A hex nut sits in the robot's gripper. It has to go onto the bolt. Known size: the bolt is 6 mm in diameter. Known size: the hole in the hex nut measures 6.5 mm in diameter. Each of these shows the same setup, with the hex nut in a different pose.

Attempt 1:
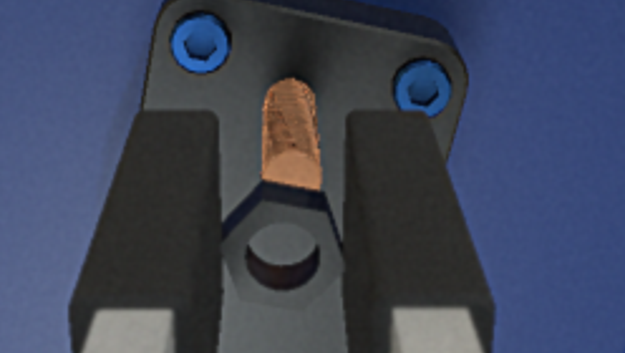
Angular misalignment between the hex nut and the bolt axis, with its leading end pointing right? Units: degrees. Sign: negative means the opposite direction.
0

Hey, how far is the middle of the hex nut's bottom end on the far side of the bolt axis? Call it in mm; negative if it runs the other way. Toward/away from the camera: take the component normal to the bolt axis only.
1

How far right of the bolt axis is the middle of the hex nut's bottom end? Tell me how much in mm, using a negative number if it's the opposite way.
-1

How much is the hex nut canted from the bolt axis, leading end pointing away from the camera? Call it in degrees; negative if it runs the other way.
0

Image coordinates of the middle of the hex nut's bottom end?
(282, 232)

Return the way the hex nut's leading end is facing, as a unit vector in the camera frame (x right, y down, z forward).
[-0.03, -0.42, 0.91]

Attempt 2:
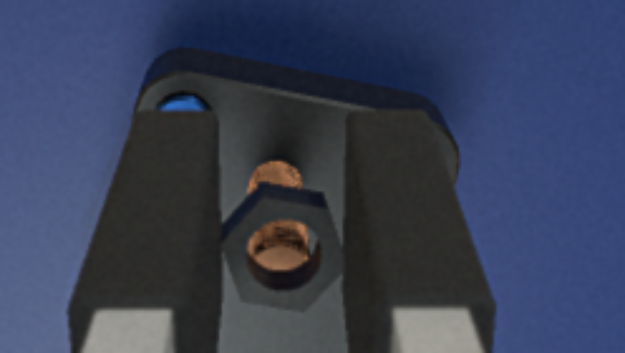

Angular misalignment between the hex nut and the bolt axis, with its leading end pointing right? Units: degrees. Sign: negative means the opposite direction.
-2

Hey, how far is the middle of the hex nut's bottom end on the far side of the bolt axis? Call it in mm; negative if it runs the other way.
-5

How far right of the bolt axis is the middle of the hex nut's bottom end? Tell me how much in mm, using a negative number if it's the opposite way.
0

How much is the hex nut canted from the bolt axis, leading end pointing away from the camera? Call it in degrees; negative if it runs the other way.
3

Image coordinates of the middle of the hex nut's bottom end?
(281, 236)

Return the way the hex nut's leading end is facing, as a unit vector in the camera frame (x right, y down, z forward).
[-0.08, -0.34, 0.94]
